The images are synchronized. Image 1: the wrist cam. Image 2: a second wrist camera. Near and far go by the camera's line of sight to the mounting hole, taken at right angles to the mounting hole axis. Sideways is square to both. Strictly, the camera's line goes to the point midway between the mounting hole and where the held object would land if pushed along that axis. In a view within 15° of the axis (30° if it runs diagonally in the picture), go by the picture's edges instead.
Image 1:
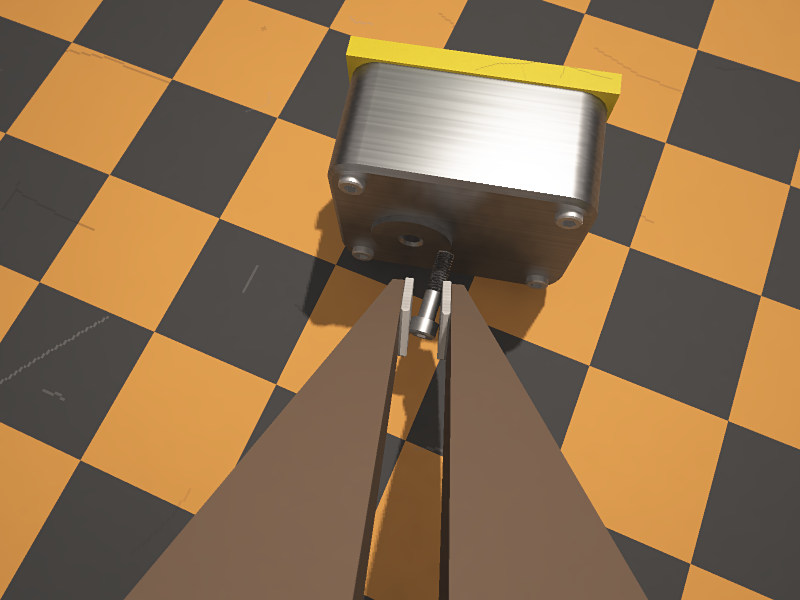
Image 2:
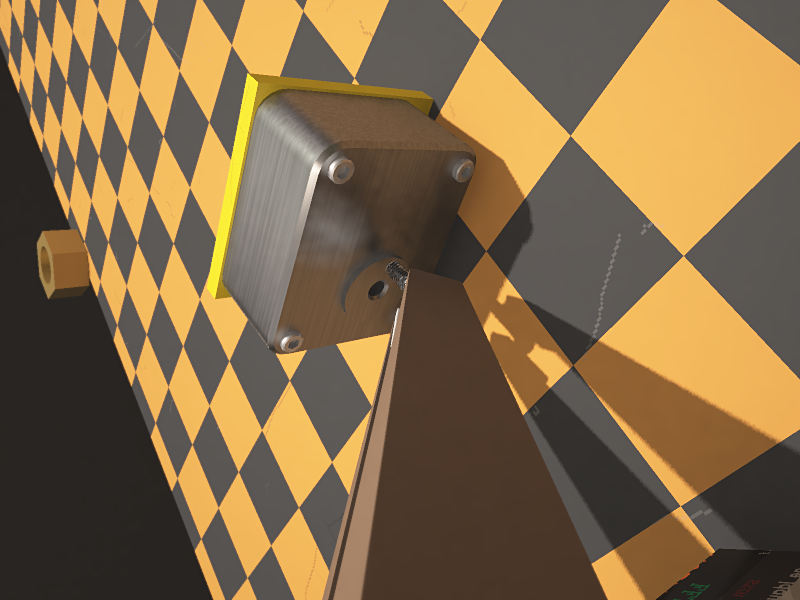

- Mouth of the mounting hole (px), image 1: (410, 240)
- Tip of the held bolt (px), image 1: (446, 253)
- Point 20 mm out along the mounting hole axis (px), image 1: (394, 323)
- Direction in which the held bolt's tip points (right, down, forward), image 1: [0.30, -0.93, 0.22]
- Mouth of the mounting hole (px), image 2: (378, 290)
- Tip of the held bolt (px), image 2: (391, 266)
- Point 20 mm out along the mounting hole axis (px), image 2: (428, 343)
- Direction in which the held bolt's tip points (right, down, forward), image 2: [-0.60, -0.67, 0.44]
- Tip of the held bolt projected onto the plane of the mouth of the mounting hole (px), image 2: (386, 261)
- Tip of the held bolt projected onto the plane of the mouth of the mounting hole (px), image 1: (447, 245)
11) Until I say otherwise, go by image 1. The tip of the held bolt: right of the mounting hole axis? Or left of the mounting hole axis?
Right
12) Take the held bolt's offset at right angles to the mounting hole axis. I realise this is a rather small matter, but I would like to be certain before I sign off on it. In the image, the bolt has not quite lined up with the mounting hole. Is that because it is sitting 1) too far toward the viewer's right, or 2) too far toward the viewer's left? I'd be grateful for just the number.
1
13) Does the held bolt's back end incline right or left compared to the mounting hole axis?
Left
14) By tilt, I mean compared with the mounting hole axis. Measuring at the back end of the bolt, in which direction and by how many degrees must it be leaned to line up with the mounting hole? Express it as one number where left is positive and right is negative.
-7°
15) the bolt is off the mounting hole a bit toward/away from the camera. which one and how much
toward, 1.0 mm
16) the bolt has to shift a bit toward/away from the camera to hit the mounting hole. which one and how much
away, 1.0 mm
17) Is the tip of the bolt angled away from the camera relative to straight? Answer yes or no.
no
